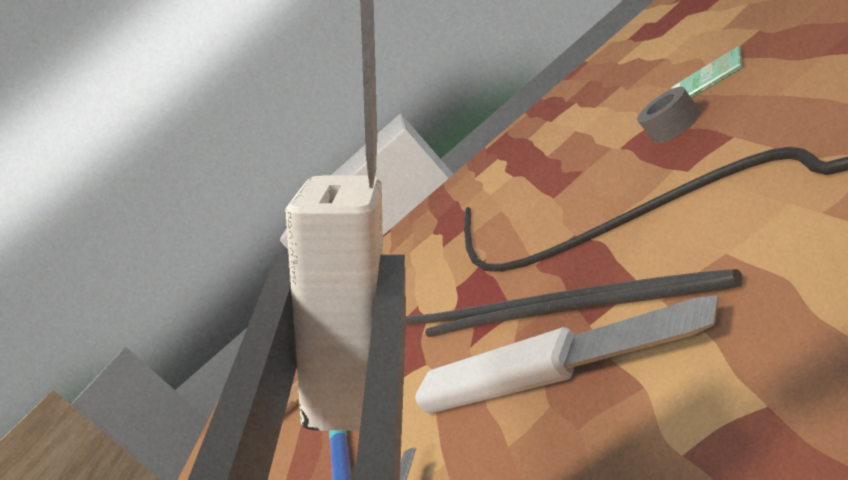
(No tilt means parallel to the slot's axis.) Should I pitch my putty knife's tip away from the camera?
No.
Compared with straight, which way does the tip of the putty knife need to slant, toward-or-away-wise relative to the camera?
Toward the camera
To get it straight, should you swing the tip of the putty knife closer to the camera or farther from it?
closer
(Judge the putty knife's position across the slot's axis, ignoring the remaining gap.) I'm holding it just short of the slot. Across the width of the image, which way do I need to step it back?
To the left.
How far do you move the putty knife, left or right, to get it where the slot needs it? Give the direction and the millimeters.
10.2 mm left
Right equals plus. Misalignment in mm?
10.2 mm
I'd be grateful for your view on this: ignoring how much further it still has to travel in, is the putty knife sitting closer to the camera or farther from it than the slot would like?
closer
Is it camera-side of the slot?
Yes.
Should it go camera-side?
No.
